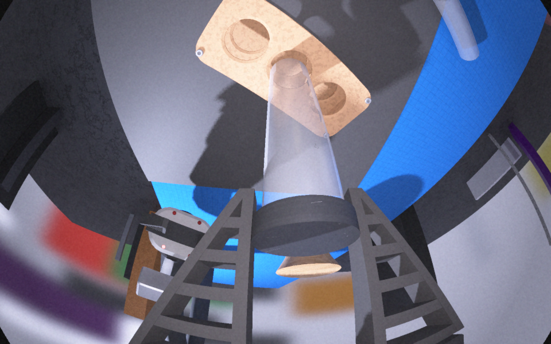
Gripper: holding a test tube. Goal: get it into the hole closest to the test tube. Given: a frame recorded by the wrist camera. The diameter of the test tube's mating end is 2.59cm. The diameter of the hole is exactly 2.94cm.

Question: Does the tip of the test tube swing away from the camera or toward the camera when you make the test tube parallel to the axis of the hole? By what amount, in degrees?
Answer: Away, 3°

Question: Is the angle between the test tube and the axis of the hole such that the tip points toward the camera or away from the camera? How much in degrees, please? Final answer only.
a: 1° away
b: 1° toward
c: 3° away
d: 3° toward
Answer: d

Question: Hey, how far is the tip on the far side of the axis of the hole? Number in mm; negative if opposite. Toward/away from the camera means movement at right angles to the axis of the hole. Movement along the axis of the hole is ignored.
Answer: +2

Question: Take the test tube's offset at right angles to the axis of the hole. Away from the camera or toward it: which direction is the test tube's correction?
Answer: Toward the camera.
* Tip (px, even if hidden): (289, 75)
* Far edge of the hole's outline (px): (294, 89)
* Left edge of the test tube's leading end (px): (272, 77)
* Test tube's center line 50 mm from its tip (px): (294, 116)
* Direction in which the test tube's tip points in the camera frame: [0.00, -0.79, 0.62]
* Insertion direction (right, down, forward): [0.00, -0.75, 0.66]
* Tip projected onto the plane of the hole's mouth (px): (288, 73)
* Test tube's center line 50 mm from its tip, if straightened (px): (294, 111)
